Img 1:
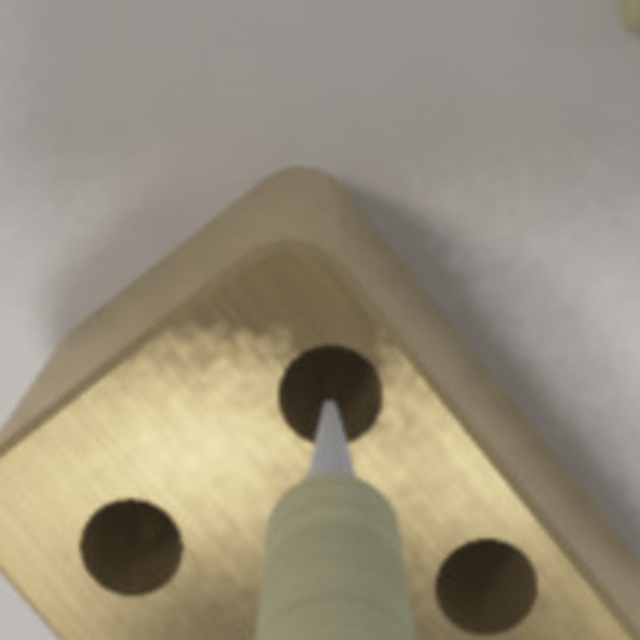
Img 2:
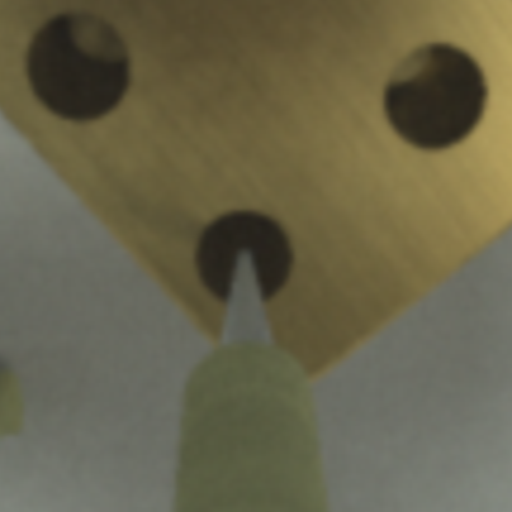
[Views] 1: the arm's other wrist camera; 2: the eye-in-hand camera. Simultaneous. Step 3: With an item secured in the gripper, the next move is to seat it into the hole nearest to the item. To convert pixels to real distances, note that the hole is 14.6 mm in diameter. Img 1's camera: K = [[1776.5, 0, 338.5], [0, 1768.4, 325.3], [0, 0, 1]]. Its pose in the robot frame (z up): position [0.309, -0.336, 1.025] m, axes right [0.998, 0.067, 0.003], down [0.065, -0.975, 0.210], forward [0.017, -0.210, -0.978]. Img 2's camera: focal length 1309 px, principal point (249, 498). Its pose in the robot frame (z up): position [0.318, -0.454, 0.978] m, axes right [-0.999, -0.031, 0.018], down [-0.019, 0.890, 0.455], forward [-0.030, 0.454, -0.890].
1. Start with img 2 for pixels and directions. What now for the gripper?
It's lined up and straight, so push it straight in.
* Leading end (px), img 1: (330, 406)
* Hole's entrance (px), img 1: (330, 396)
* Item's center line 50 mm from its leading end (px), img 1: (332, 523)
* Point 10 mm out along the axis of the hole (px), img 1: (330, 415)
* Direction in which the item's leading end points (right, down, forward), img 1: [-0.01, -0.21, 0.98]
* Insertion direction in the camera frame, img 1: [0.00, -0.21, 0.98]
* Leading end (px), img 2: (244, 256)
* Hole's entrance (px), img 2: (244, 258)
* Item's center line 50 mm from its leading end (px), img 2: (247, 386)
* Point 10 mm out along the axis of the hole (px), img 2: (245, 279)
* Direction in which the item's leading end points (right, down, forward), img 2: [-0.01, -0.46, 0.89]
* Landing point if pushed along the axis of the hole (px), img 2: (244, 252)
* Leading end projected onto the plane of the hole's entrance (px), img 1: (330, 402)
